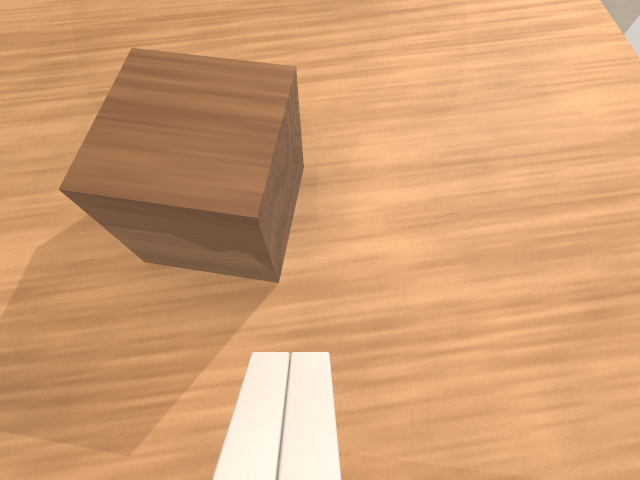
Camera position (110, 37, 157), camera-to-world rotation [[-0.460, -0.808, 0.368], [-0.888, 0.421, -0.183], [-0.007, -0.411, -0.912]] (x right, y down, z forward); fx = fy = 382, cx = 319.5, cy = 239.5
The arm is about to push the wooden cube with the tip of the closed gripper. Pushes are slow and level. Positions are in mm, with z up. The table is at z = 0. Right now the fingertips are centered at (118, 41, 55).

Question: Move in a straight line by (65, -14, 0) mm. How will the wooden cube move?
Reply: It slides, and turns counterclockwise by about 15° (seen from above).

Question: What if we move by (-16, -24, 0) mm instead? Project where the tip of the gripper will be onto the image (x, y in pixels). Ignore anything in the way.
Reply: (407, 405)

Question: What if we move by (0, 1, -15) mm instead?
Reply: (293, 394)
